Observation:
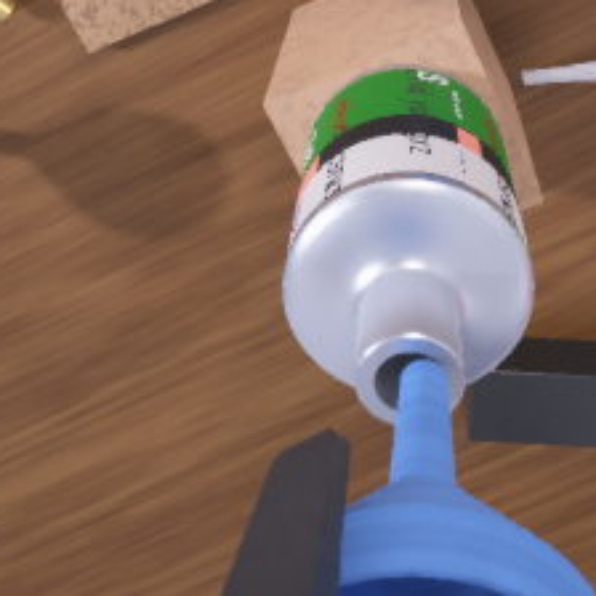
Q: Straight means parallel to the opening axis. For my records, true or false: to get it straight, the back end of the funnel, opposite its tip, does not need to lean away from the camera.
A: False
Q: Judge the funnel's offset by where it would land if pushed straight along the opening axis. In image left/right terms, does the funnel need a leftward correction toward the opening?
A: Yes
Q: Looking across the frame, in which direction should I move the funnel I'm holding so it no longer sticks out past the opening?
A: To the left.
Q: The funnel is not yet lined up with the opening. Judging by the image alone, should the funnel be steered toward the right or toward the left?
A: Toward the left
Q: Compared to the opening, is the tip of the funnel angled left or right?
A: Right.
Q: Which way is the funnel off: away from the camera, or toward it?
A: toward
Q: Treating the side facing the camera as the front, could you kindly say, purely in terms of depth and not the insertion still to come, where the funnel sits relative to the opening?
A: In front of it
